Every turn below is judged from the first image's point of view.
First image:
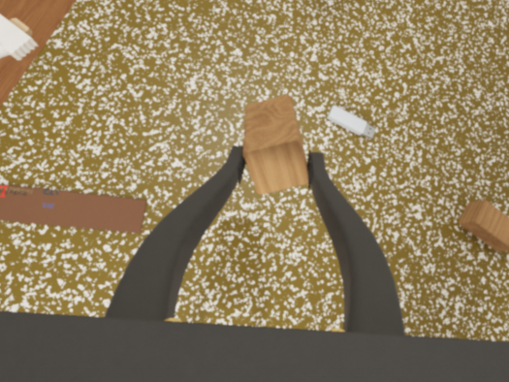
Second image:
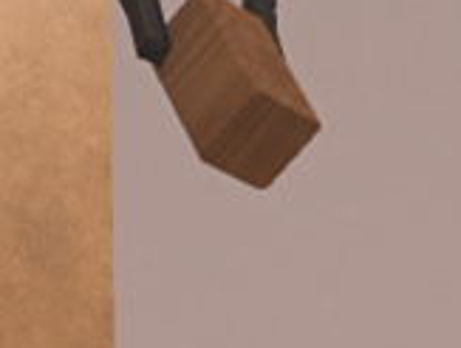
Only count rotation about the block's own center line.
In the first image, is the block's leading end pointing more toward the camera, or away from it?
away
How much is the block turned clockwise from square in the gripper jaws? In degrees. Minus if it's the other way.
-18
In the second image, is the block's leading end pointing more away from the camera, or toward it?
toward
